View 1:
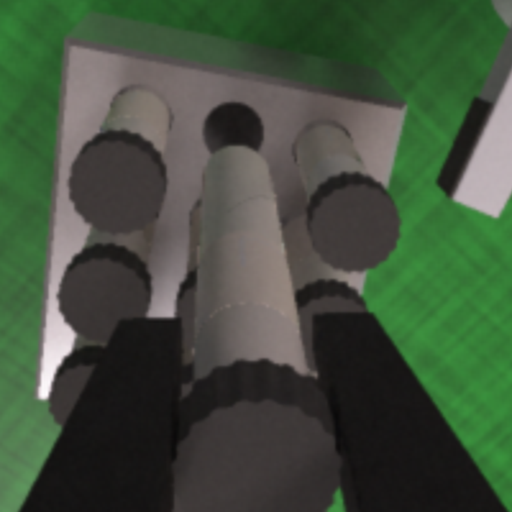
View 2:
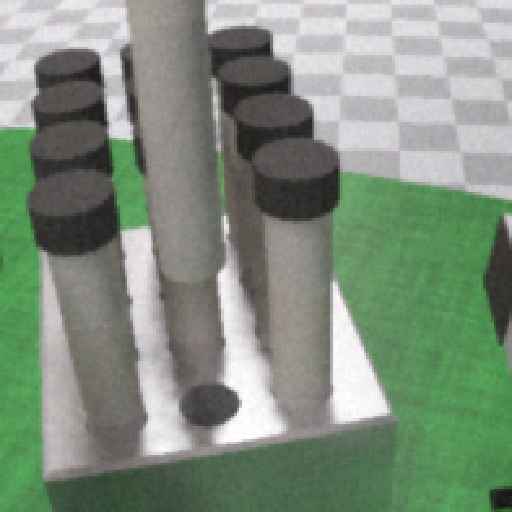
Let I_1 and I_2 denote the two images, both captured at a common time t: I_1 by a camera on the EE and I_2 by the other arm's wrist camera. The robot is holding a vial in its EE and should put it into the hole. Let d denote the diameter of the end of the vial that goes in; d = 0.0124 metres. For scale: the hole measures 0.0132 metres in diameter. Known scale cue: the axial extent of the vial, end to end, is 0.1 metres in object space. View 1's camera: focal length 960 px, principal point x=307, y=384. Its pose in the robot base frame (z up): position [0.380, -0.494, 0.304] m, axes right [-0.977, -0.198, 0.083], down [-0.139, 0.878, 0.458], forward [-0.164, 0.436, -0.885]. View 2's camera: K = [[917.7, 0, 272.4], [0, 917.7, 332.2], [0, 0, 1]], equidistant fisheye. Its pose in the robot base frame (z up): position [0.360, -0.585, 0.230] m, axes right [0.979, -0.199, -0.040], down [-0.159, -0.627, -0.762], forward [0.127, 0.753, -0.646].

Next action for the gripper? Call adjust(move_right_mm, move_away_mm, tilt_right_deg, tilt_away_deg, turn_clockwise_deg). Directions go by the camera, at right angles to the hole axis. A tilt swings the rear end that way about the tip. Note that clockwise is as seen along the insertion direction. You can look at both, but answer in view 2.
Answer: adjust(0.0, -0.2, 0, 0, 0)
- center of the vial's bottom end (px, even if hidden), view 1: x=236, y=178
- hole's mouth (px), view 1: x=233, y=133
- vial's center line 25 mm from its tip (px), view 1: x=239, y=220
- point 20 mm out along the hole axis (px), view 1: x=235, y=156
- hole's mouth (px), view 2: x=210, y=404
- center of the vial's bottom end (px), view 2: x=193, y=266
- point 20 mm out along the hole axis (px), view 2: x=201, y=331
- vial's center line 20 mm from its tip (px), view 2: x=183, y=172
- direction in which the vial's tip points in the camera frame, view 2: [0.04, 0.76, 0.65]
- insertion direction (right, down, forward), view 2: [0.04, 0.76, 0.65]
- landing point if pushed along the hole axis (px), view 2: x=210, y=404
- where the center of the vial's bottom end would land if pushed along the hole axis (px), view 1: x=233, y=133
